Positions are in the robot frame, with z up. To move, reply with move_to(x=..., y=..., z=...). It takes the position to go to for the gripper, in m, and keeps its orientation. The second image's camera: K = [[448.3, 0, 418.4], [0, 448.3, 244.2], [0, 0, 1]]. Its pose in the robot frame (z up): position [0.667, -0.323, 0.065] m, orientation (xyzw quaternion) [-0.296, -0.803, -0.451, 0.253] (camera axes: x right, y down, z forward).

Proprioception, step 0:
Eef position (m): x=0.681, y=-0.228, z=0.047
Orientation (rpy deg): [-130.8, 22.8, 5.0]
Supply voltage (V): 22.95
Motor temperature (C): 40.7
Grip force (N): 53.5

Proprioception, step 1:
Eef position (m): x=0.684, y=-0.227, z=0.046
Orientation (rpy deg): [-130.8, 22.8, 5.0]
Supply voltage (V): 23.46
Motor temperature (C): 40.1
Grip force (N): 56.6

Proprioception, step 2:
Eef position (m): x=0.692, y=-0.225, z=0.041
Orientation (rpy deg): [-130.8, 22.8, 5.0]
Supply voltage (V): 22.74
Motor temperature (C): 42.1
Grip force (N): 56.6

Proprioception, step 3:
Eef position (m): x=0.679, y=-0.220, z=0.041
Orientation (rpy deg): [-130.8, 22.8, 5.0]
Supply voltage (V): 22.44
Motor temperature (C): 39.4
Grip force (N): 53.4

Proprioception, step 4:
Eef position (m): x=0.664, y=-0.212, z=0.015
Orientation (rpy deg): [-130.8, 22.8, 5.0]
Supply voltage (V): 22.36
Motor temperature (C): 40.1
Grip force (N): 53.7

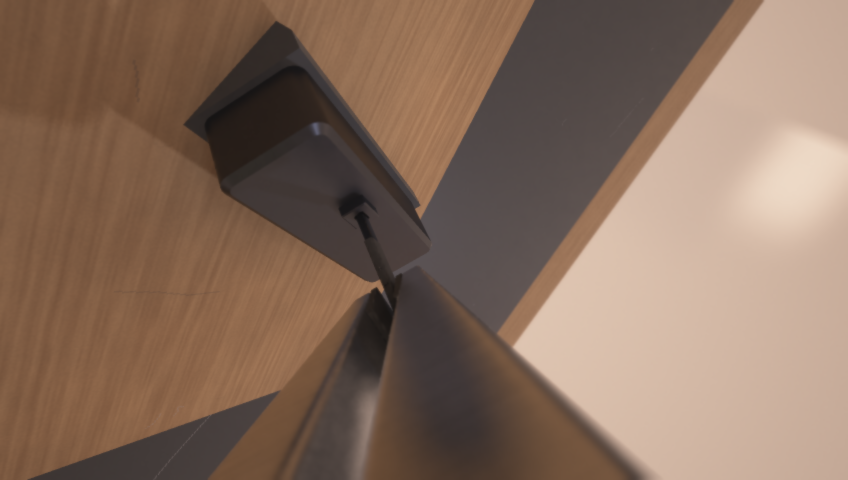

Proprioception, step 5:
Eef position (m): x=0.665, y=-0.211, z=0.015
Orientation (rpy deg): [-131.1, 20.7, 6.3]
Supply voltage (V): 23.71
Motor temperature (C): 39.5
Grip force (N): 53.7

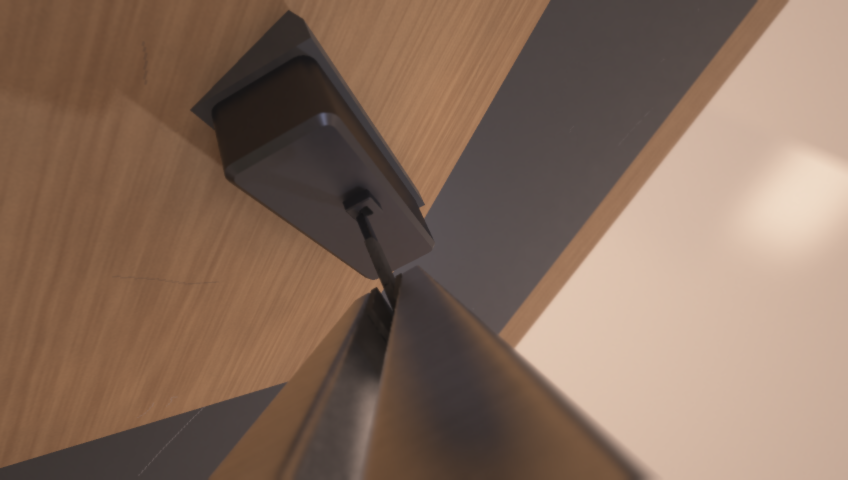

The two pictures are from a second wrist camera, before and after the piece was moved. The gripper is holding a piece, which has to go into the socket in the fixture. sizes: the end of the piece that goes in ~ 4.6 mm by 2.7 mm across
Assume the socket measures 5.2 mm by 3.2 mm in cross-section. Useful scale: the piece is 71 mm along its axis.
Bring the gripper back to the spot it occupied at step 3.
move_to(x=0.679, y=-0.220, z=0.041)

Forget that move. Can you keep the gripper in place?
move_to(x=0.665, y=-0.211, z=0.015)
